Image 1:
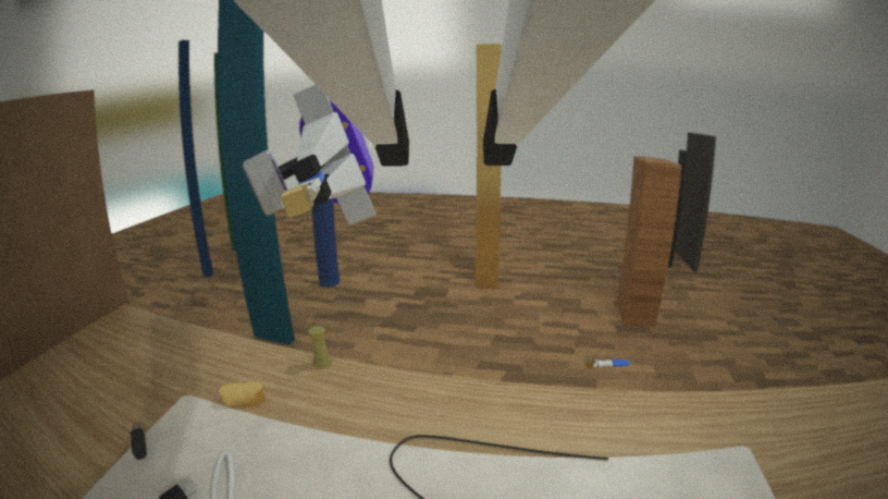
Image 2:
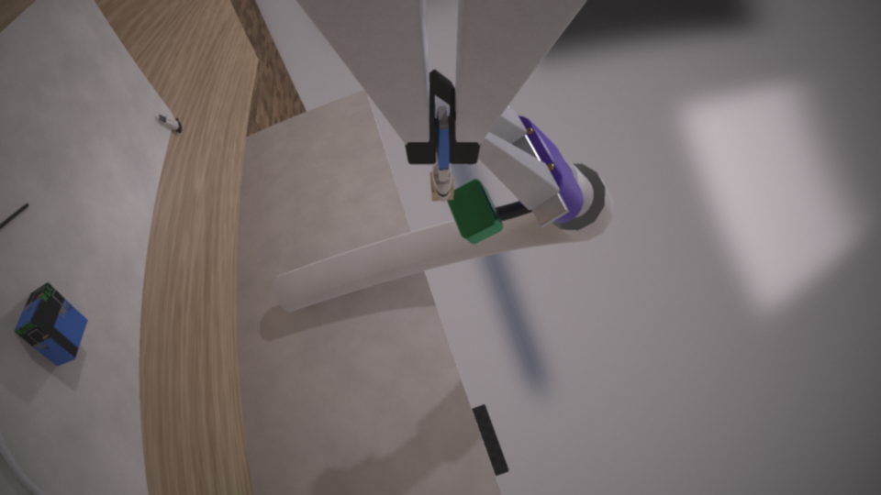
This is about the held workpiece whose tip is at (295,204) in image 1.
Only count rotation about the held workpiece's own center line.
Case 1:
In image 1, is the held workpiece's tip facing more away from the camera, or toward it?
Toward
